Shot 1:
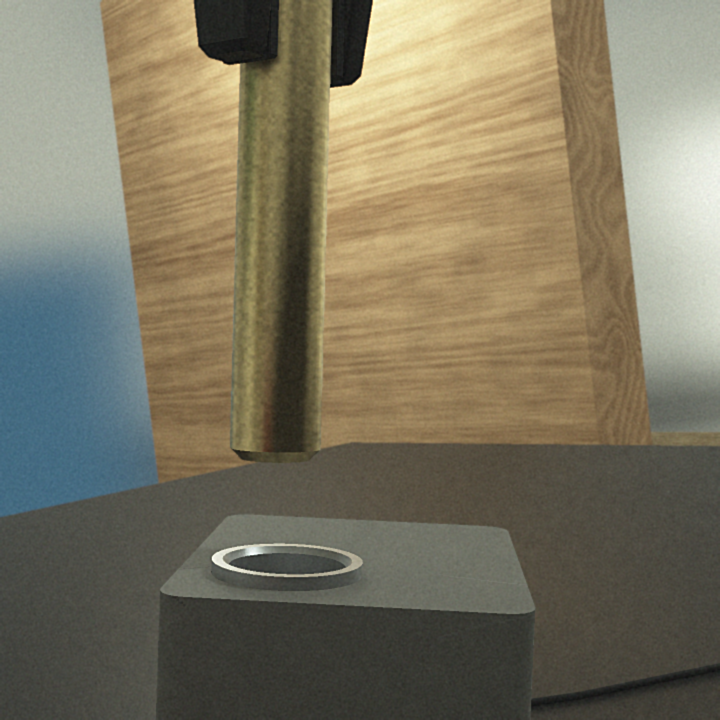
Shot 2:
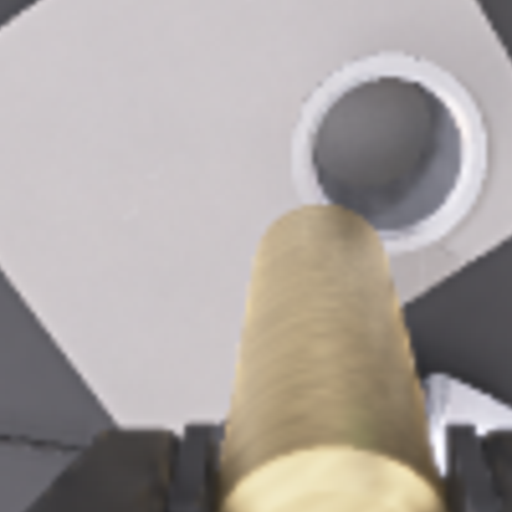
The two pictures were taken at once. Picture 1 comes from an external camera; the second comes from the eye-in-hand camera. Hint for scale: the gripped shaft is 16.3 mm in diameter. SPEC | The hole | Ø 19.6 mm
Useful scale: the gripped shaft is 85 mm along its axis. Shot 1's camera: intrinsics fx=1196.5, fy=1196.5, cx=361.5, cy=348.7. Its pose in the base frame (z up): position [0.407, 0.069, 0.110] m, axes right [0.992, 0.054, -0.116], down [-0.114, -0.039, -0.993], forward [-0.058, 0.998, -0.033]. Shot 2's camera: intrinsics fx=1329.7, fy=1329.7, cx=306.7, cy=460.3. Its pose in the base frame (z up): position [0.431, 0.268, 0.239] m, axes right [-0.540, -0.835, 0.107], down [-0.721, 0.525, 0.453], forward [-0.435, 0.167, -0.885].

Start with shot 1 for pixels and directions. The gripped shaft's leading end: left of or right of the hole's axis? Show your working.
Tip at (275, 459), hole at (287, 559)
Gap along the axis ≈ 14.8 mm
Pushed straight in, it lands at (272, 541)
Its miss has a component of 16.1 px left
Scale that way ≈ 5.76 px/mm
Offset = 16.1 / 5.76 = 2.8 mm
Answer: left
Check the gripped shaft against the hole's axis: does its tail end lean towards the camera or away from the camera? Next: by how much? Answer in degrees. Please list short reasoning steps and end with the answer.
If it were straight, the gripped shaft would be seen about 82° from end-on
It's seen about 84° from end-on
Its tail end leans 84 - 82 = 2° away from the camera, so its tip points towards the camera
Answer: away, 2 degrees
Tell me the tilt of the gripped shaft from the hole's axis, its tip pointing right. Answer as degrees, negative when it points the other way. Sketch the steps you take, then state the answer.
Tip at (275, 459)
50 mm back along its center line: (282, 180)
If it were straight, that would be at (285, 179)
The difference has a component of 2.9 px left
At about 5.62 px/mm, that's 2.9 / 5.62 = 0.5 mm
Its tail end leans asin(0.5 / 50) = 1° that way, so its tip points right
Answer: 1
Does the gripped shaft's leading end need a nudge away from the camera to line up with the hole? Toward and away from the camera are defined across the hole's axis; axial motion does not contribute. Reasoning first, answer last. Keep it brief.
Tip at (275, 459), hole at (287, 559)
Gap along the axis ≈ 14.8 mm
Pushed straight in, it lands at (272, 541)
Its miss has a component of 17.6 px away from the camera
Scale that way ≈ 1.21 px/mm
Offset = 17.6 / 1.21 = 14.5 mm
Answer: no
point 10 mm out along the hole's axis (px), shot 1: (289, 500)
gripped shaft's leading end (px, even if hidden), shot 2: (320, 267)
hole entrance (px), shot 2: (388, 156)
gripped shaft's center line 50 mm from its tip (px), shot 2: (325, 400)
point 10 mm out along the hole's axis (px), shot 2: (395, 166)
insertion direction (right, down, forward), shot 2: [-0.02, -0.34, 0.94]
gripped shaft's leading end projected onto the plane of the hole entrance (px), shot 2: (316, 244)
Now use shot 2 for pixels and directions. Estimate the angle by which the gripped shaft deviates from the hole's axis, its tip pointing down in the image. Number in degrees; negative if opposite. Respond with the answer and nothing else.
-2
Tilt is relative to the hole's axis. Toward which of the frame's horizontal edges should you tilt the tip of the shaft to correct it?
Toward the bottom edge
